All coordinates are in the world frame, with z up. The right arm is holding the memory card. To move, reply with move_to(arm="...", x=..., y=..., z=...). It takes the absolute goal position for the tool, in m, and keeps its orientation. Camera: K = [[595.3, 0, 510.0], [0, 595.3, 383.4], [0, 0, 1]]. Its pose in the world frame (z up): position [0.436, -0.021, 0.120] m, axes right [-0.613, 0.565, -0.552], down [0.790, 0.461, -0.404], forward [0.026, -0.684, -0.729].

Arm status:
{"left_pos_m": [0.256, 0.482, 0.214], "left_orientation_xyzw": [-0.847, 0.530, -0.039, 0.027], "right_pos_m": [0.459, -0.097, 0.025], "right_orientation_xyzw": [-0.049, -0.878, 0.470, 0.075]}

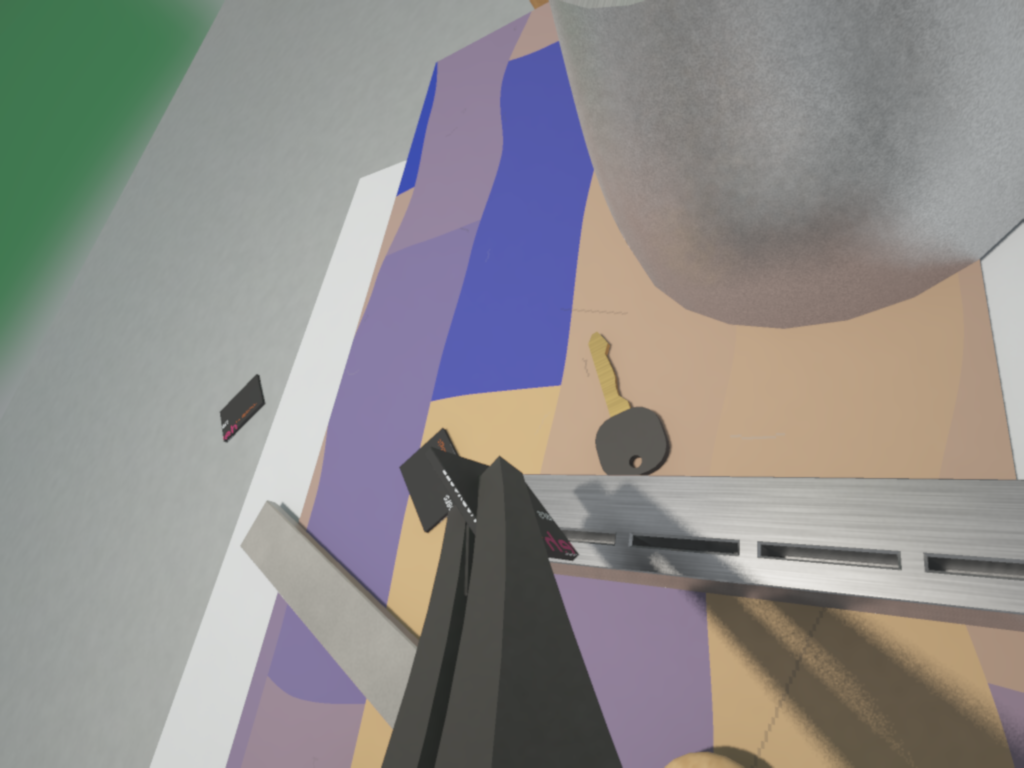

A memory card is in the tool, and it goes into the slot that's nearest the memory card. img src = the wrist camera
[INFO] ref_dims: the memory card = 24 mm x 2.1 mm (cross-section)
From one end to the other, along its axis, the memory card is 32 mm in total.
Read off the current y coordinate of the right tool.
-0.097 m
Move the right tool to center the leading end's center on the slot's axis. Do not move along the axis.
move_to(arm="right", x=0.462, y=-0.101, z=0.025)
